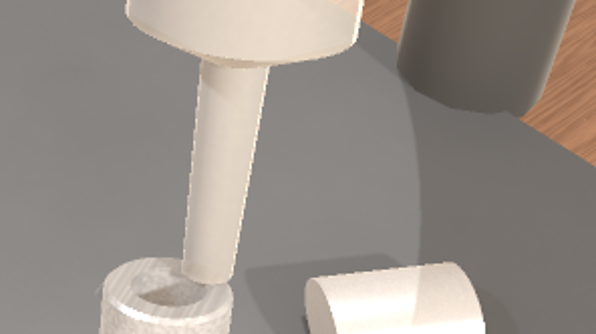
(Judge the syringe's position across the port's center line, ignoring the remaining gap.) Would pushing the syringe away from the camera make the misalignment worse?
Yes

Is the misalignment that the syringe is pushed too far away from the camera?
Yes

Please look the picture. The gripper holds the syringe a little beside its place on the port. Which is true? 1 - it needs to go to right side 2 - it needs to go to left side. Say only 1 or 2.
2

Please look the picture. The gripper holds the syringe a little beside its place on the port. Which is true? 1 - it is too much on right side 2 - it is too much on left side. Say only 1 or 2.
1
